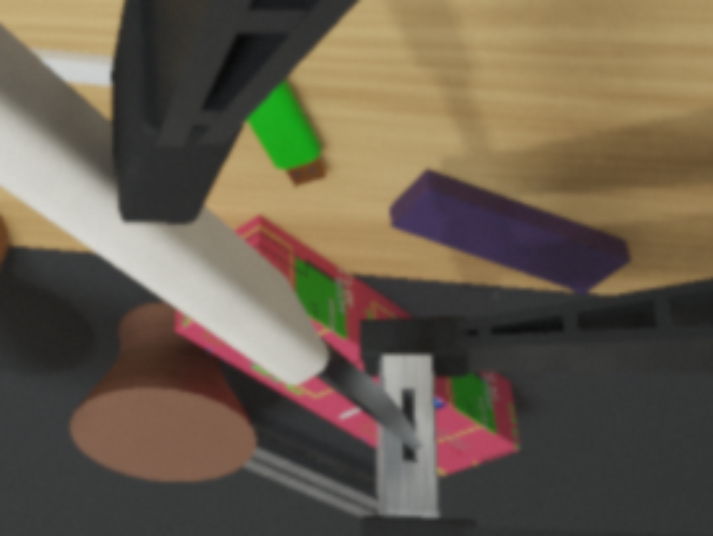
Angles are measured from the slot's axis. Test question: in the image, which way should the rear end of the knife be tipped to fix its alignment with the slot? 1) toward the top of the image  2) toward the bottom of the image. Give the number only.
2
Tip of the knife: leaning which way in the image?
Right
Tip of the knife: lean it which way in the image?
Left
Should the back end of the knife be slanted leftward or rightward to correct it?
It should be slanted rightward.
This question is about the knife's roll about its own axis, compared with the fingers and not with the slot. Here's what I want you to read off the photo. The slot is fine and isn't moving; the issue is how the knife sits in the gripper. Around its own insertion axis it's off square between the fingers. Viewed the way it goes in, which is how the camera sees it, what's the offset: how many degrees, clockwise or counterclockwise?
20 degrees counterclockwise
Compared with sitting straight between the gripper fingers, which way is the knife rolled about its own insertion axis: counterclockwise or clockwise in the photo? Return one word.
counterclockwise
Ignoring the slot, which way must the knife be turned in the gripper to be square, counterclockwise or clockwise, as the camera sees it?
It must be turned clockwise in the gripper.
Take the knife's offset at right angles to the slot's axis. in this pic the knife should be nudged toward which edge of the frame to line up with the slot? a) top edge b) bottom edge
a
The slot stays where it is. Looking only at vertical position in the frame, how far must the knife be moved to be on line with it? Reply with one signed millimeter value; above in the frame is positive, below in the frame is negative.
+2.2 mm
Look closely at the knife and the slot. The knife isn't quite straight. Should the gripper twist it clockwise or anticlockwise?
clockwise
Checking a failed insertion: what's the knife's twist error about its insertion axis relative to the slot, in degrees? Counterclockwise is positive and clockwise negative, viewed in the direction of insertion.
28°
